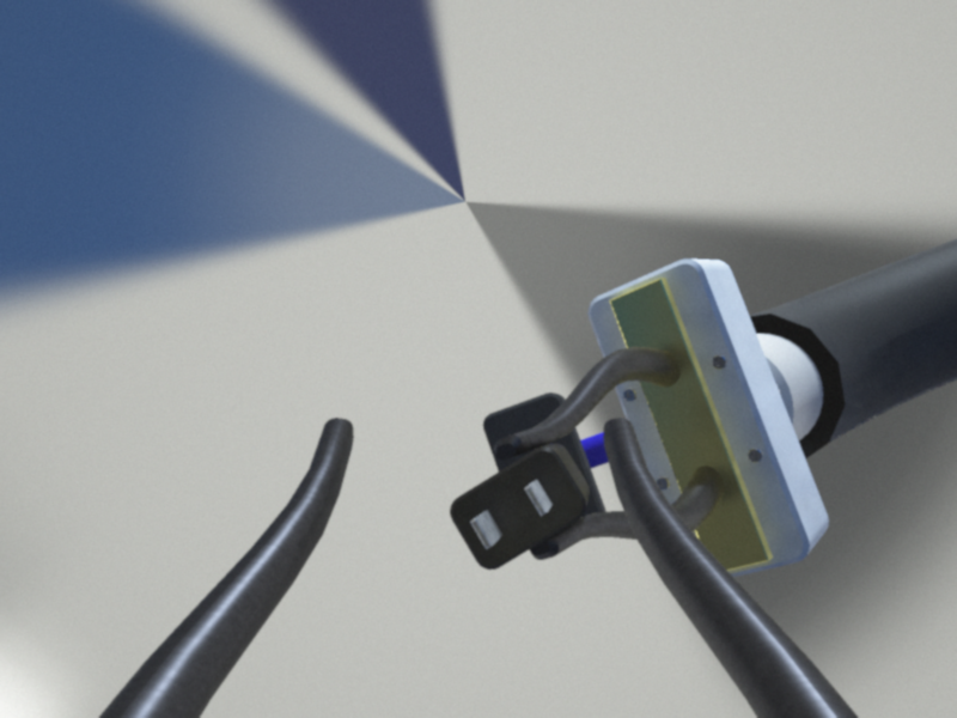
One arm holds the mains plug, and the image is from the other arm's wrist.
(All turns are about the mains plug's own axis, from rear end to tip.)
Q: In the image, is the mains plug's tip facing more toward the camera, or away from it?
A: toward
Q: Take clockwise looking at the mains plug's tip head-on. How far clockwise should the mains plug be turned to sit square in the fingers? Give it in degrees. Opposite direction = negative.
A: 12.0
